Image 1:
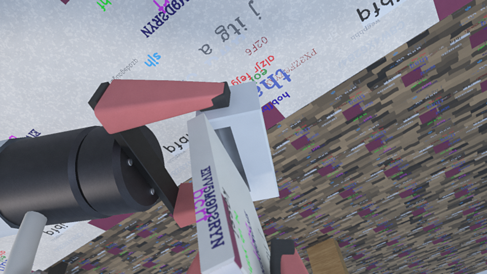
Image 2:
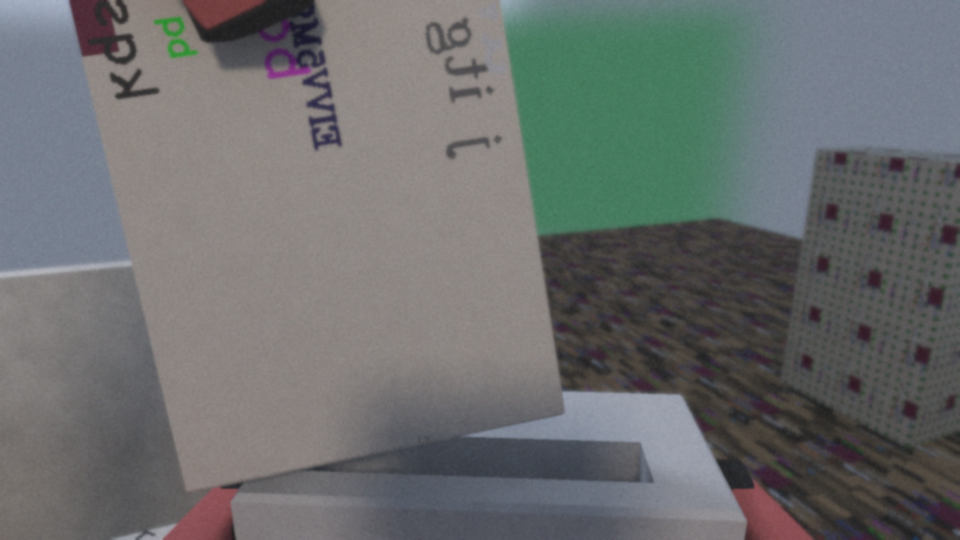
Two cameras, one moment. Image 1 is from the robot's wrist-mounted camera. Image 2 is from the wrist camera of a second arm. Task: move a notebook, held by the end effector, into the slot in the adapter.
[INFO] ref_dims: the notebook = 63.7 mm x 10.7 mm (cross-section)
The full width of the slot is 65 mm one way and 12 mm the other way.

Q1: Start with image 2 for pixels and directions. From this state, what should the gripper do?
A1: Tilt the notebook's rear end 9° to the right and 12° nearer to the camera, pivoting on its leading end. Roll it 10° clockwise, as seen from its rear end. Move the notebook 16 mm to the right and 3 mm further from the camera. Then slide it straight in.
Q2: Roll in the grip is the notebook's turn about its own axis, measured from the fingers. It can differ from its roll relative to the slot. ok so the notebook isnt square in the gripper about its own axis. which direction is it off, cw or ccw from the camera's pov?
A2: ccw
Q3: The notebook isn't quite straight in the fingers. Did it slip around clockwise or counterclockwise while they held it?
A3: It slipped around counterclockwise, 24 degrees.
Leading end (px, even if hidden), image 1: (220, 156)
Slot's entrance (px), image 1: (232, 164)
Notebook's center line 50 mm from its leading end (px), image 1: (234, 214)
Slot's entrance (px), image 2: (471, 455)
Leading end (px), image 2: (384, 441)
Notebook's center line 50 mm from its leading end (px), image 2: (328, 158)
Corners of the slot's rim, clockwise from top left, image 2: (310, 431), (640, 442), (654, 483), (287, 470)
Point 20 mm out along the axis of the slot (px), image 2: (470, 358)
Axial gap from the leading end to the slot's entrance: 6 mm
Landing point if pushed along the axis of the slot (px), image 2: (385, 469)
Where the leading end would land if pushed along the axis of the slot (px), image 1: (219, 150)
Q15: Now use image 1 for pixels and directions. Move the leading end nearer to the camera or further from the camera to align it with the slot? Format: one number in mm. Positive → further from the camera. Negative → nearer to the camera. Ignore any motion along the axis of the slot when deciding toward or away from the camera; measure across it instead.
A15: 14
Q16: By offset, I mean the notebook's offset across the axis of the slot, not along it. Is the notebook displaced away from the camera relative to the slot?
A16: No
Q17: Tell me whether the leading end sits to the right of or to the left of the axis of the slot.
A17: Left
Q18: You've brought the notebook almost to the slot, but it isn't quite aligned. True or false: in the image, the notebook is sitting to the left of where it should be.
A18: True
